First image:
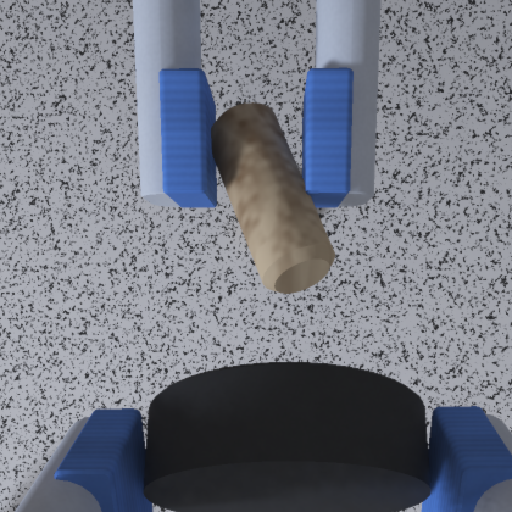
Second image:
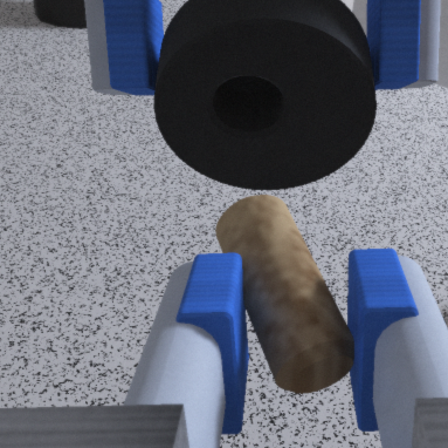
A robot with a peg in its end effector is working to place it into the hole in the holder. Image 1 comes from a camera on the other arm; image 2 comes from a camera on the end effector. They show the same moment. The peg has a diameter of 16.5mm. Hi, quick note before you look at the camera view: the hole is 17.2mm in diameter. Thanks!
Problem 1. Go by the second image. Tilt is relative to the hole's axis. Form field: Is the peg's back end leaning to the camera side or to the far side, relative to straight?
The back end leans 4° to the camera side.

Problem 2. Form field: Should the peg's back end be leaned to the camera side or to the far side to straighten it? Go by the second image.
The back end should be leaned 4° to the far side.

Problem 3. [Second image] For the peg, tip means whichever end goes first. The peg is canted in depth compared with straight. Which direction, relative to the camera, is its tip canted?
Away from the camera

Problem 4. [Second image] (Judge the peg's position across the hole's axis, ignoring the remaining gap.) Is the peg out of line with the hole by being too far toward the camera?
No

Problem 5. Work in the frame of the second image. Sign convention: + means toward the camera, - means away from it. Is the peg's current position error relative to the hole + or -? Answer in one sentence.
The error is -.

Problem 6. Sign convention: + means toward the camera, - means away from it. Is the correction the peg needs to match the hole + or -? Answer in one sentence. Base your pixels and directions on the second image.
The correction is +.

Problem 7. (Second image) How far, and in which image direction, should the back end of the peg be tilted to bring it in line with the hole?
19° to the left

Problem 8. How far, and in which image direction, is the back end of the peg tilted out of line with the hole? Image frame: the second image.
19° to the right
